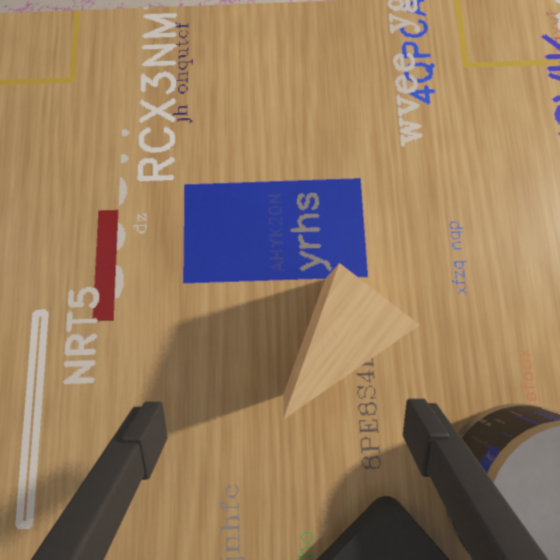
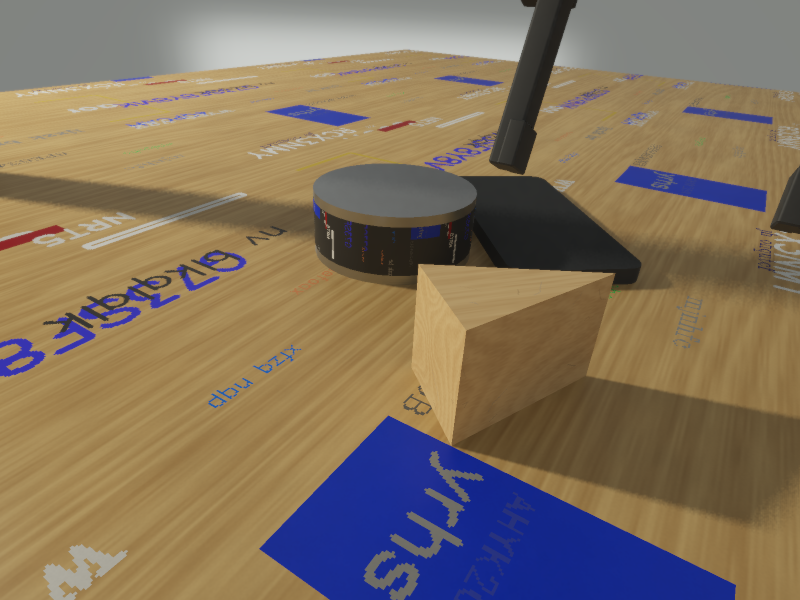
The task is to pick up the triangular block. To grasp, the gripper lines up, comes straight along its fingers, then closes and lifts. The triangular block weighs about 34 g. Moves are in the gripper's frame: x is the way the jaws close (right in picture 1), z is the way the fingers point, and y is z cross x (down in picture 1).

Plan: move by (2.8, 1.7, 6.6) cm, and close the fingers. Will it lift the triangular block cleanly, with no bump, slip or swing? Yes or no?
Yes

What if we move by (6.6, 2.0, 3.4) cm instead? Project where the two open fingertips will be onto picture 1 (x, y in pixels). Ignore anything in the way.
(354, 399) and (525, 397)

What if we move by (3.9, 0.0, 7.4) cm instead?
(288, 319) and (425, 317)
